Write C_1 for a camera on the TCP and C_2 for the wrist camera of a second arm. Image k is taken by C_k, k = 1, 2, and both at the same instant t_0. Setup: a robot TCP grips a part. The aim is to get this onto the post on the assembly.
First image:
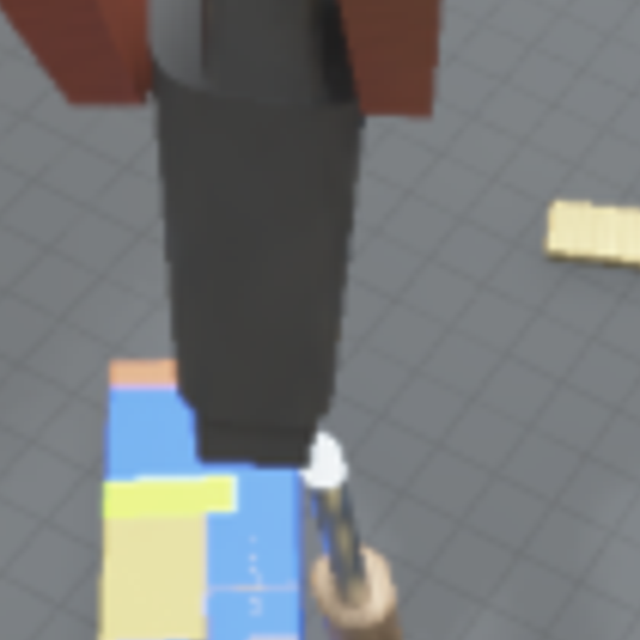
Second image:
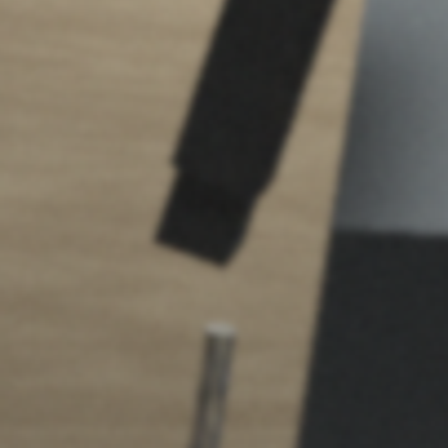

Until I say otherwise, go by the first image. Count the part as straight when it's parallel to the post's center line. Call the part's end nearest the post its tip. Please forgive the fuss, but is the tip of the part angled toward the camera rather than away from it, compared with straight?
No
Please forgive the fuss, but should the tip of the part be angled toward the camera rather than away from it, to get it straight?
Yes
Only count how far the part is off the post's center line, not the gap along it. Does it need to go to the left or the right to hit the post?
right
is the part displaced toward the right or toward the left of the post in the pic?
toward the left
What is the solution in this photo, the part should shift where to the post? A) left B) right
B
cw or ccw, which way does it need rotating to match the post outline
ccw
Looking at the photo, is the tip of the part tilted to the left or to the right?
To the left.
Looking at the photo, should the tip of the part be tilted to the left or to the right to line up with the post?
To the right.
